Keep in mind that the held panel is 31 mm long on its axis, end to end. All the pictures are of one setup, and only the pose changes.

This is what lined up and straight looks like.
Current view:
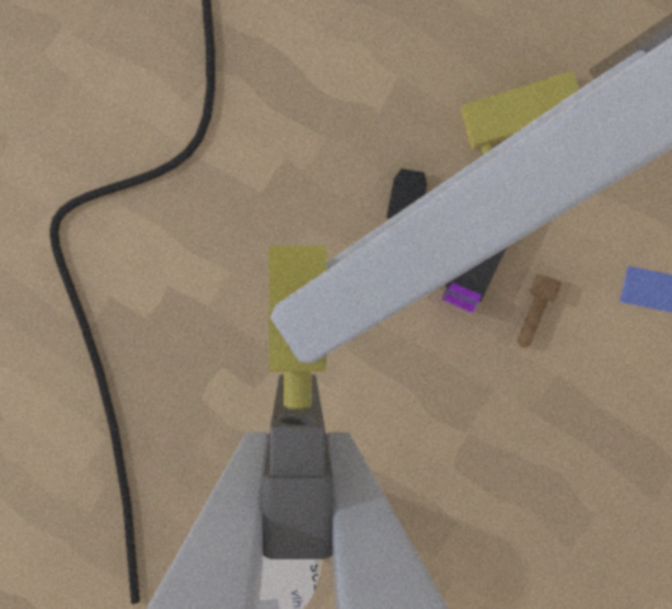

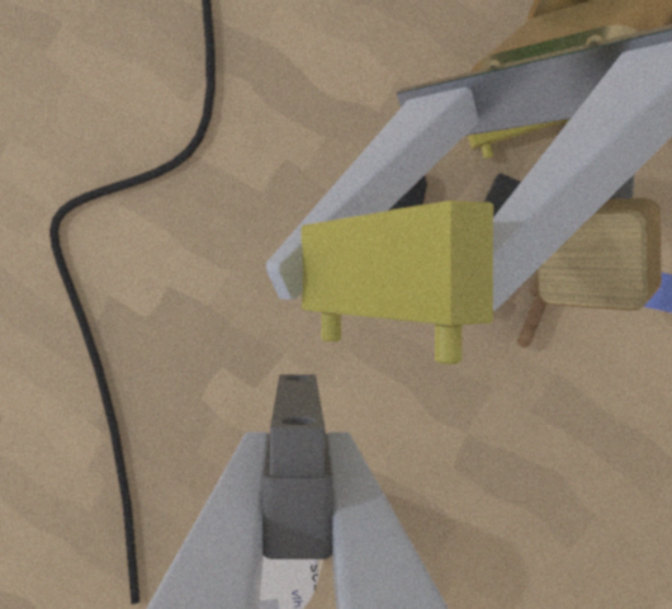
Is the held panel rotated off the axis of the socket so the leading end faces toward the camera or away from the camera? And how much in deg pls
0°

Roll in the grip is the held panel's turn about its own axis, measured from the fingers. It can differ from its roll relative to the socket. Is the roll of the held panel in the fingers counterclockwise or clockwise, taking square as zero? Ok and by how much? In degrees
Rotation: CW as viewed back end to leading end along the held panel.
clockwise, 19°
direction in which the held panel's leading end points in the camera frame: [0.01, 1.00, 0.04]

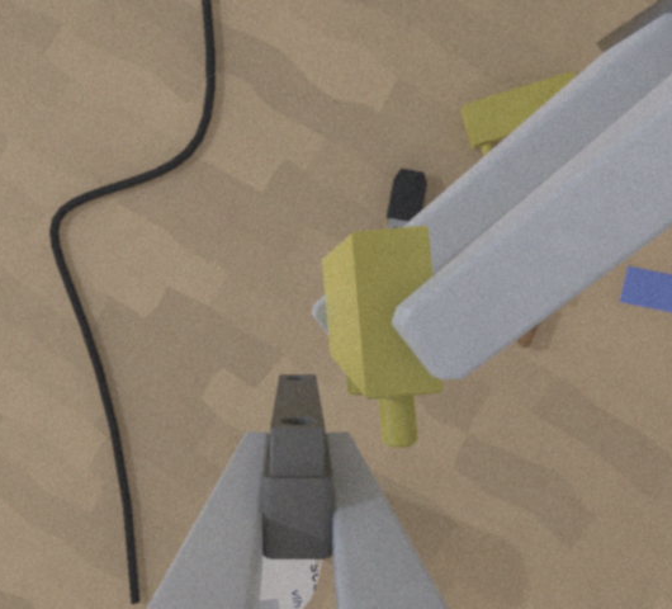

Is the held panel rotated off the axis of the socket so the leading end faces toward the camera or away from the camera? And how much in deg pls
toward, 2°

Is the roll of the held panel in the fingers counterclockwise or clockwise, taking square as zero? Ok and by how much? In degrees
clockwise, 7°
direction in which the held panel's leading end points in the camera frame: [0.09, 1.00, 0.01]

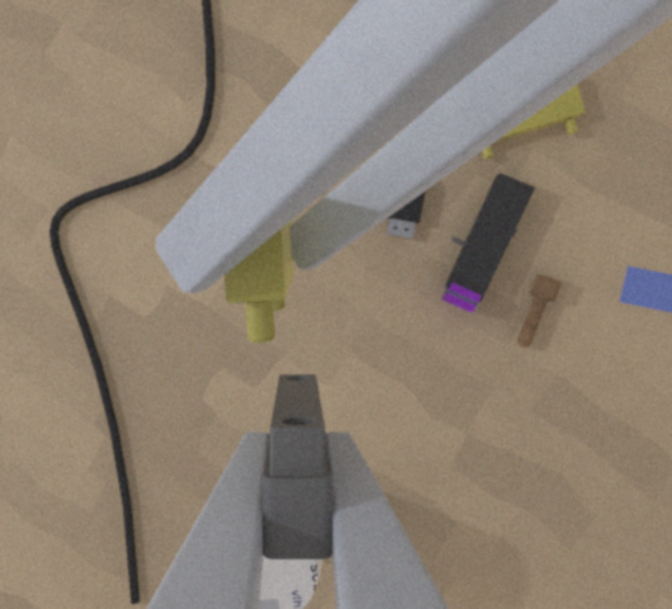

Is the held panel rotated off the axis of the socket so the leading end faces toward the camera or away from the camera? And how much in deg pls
away, 3°

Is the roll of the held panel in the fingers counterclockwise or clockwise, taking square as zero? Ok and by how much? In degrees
counterclockwise, 23°
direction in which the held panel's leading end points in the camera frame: [0.06, 0.99, 0.11]
